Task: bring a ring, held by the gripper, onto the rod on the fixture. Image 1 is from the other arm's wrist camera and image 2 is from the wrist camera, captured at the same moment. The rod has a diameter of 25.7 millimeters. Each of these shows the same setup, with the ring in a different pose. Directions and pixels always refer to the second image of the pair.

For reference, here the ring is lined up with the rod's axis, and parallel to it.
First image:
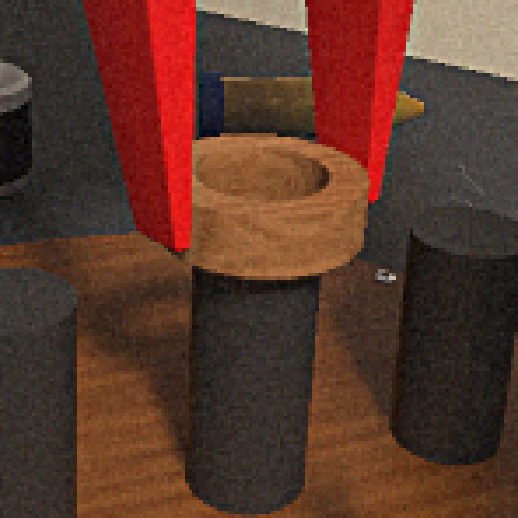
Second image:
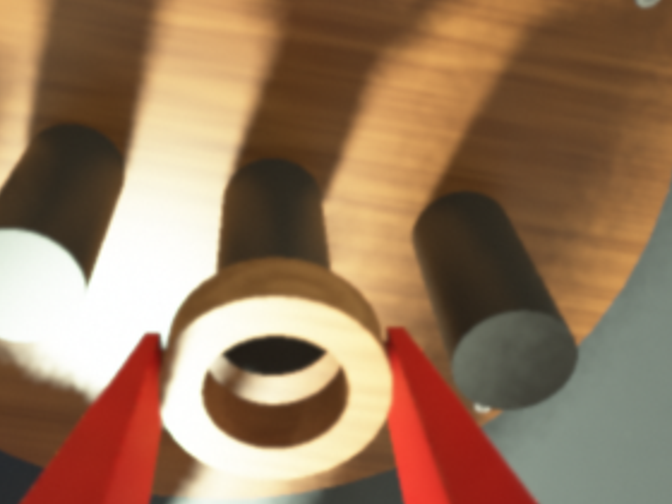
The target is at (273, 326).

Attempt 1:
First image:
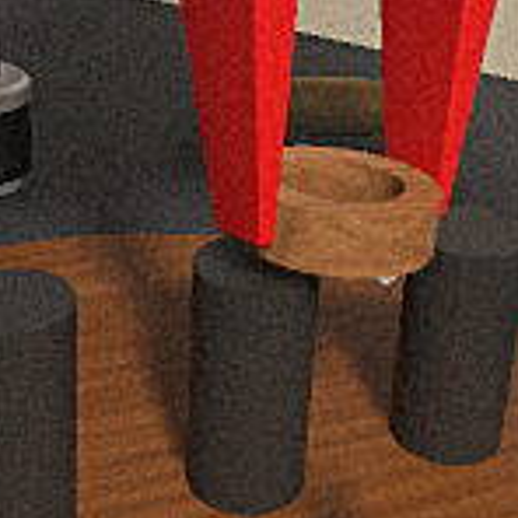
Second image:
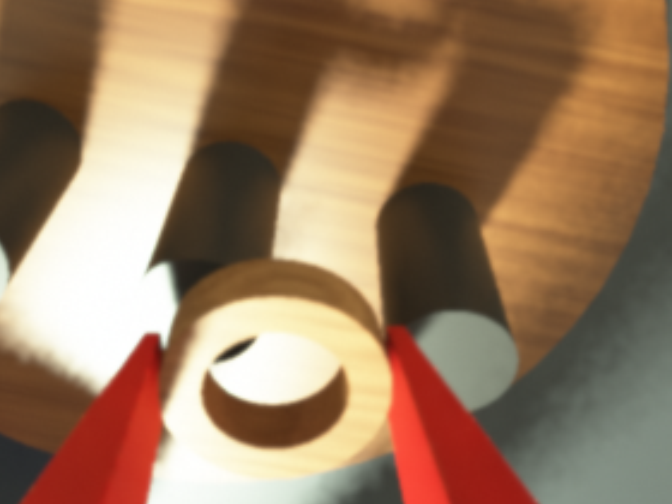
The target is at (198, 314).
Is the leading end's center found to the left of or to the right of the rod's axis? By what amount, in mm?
Right, 15.5 mm
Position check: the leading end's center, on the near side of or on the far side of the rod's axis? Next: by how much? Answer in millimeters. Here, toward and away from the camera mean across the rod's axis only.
Far side, 1.8 mm
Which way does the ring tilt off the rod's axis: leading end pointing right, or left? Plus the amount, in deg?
Left, 4°
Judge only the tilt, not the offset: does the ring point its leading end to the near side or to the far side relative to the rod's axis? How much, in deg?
Far side, 2°
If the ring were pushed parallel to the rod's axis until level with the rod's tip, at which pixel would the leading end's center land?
(275, 335)

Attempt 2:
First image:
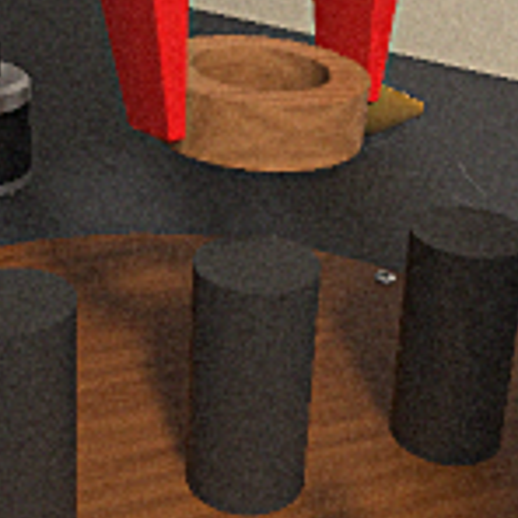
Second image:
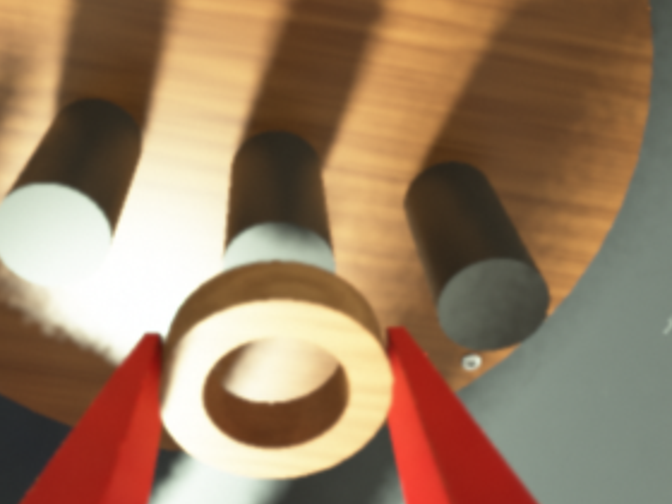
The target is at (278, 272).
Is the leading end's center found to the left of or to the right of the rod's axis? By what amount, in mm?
Left, 1.5 mm
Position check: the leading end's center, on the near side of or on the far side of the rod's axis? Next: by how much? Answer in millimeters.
Near side, 1.3 mm
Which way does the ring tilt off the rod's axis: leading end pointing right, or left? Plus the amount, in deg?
Left, 2°
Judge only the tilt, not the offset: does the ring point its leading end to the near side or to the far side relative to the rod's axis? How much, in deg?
Near side, 2°
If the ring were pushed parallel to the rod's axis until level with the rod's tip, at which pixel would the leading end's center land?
(272, 268)

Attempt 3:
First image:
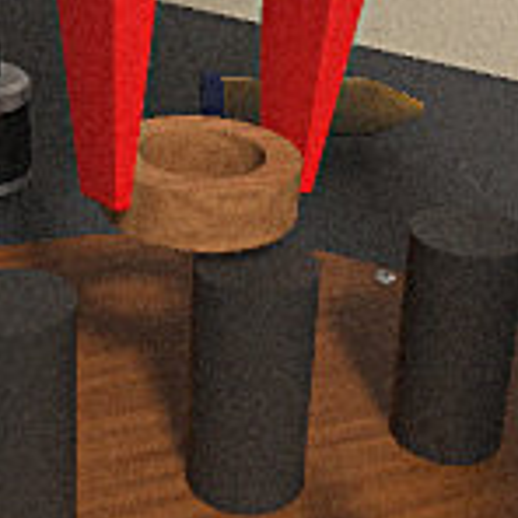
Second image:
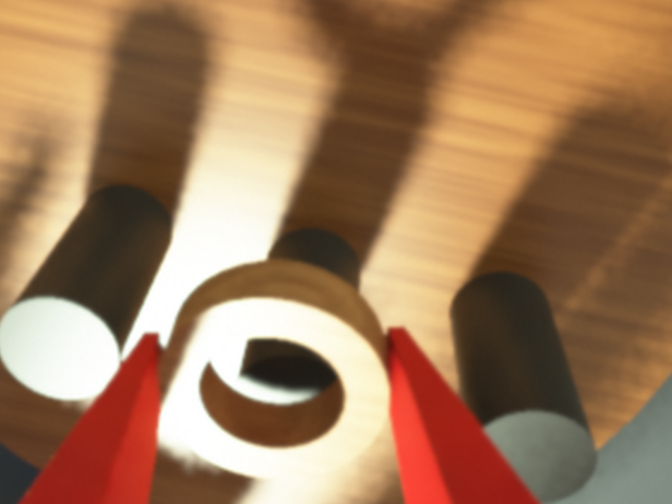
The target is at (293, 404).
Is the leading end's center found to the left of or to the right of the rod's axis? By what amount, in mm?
Left, 4.8 mm
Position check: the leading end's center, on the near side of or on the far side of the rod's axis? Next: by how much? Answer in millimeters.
Near side, 17.9 mm
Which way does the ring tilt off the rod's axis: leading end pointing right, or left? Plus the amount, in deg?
Left, 1°
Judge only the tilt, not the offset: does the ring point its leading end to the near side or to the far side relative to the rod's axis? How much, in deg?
Near side, 2°
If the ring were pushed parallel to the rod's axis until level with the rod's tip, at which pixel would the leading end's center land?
(280, 331)
